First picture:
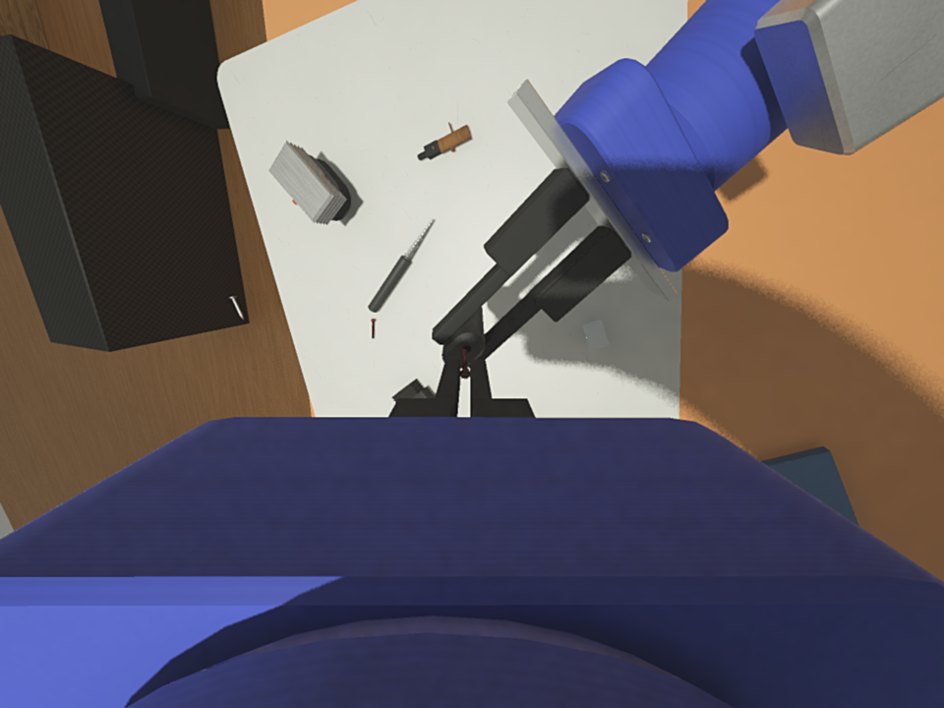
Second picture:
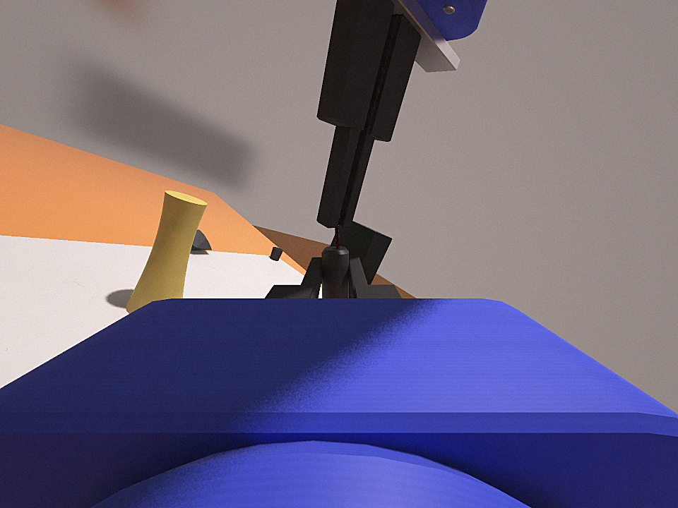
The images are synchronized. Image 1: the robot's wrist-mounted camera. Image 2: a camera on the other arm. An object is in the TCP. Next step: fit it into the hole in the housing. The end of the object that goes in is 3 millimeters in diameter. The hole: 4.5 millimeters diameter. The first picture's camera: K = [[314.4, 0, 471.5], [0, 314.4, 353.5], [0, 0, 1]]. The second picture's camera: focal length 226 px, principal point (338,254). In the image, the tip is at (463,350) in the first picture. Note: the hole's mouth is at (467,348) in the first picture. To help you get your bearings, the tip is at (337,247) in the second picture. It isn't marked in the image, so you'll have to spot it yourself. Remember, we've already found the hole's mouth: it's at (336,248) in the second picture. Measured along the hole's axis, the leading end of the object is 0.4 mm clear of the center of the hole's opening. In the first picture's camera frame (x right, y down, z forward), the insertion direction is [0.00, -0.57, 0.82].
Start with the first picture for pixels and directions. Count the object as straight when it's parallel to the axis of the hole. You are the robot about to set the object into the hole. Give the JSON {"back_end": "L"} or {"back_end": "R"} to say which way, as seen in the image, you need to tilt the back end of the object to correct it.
{"back_end": "L"}
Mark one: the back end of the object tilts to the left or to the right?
right
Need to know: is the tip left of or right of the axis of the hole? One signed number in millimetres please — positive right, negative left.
-1.9
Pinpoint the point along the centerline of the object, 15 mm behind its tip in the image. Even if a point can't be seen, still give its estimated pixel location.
(464,367)
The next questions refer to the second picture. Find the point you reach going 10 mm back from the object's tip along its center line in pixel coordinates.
(336,232)
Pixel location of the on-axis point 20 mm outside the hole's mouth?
(336,217)
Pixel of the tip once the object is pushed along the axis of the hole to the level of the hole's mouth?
(337,248)
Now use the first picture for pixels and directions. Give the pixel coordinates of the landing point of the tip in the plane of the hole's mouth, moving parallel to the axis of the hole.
(463,350)
